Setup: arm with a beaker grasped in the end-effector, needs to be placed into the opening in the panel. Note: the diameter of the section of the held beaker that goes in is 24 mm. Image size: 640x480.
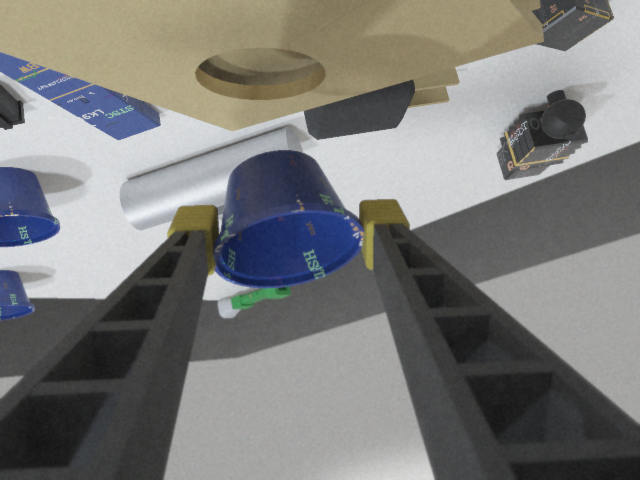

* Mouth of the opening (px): (261, 76)
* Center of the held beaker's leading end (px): (274, 179)
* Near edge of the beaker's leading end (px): (271, 151)
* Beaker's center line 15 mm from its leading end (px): (284, 229)
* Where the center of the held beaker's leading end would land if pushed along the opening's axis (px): (271, 76)

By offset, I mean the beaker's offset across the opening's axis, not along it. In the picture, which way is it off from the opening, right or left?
right

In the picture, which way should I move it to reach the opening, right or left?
left

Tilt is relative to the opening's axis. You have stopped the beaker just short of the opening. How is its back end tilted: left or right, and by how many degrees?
Right, 8°

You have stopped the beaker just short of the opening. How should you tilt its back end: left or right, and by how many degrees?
Left, 8°

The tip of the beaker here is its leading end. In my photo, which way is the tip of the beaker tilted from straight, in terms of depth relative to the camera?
Away from the camera

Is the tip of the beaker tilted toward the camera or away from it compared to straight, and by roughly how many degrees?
Away from the camera, 21°
